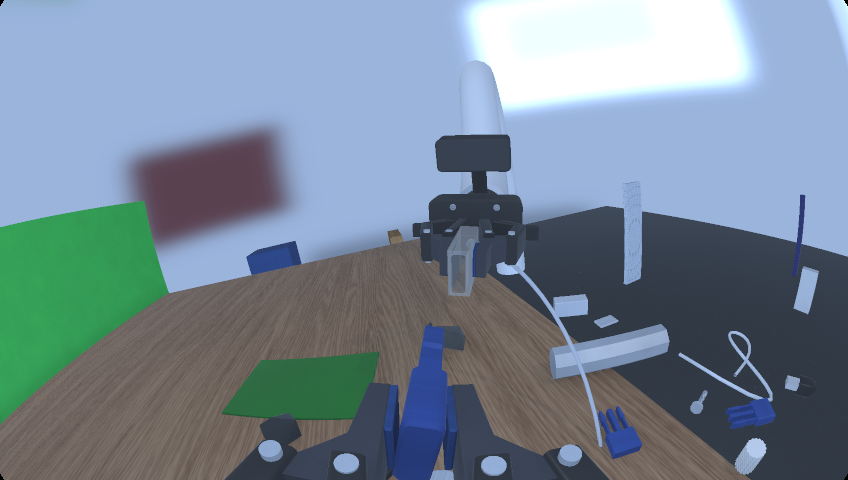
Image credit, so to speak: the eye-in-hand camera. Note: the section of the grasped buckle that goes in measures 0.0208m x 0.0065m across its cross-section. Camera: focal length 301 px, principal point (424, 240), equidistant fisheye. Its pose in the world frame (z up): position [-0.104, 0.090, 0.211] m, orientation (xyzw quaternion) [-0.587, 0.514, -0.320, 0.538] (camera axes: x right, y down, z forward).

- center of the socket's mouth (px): (458, 274)
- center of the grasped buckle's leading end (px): (430, 349)
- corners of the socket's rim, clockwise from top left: (451, 254), (465, 255), (465, 293), (451, 292)
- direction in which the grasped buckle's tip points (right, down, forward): [0.08, -0.22, 0.97]
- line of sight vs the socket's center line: 26°
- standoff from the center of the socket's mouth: 61 mm
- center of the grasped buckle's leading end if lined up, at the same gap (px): (430, 344)
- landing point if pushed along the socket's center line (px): (458, 278)

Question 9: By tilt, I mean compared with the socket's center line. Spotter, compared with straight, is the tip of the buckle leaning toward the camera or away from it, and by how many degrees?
Away from the camera, 8°

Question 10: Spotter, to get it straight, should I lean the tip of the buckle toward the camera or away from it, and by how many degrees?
Toward the camera, 8°

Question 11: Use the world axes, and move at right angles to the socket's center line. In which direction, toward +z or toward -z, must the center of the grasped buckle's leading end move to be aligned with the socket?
+z

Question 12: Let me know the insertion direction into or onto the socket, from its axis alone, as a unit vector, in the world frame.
[1.00, 0.00, 0.04]

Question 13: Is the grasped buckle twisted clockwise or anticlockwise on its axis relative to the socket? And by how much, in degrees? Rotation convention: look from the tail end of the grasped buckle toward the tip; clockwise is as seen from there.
clockwise, 10°

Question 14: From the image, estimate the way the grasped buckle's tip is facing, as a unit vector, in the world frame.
[0.98, 0.19, -0.02]

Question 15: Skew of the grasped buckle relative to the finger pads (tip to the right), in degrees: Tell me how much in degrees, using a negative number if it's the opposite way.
5

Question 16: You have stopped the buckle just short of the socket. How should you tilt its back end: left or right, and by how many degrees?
Left, 8°

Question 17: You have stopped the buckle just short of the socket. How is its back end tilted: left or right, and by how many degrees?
Right, 8°

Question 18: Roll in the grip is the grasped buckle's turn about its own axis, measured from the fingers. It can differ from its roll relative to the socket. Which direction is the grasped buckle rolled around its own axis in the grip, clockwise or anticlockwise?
clockwise

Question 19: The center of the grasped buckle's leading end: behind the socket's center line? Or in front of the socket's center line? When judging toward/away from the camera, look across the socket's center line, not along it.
behind

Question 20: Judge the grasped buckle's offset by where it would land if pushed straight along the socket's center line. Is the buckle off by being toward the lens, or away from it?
Away from the lens, 2 mm.

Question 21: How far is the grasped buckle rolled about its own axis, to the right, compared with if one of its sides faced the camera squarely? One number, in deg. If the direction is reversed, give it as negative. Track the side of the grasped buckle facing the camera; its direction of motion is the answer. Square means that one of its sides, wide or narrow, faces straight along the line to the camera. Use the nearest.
3
